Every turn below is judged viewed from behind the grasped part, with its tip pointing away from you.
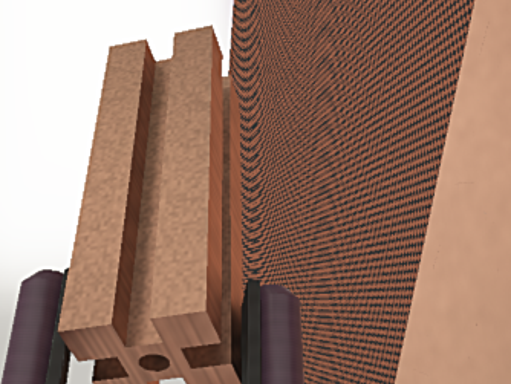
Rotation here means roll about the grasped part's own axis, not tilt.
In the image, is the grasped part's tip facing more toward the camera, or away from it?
Away
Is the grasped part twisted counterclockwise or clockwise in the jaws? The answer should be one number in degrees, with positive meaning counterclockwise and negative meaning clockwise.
20
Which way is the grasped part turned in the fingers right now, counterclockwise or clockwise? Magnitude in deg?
Counterclockwise, 20°
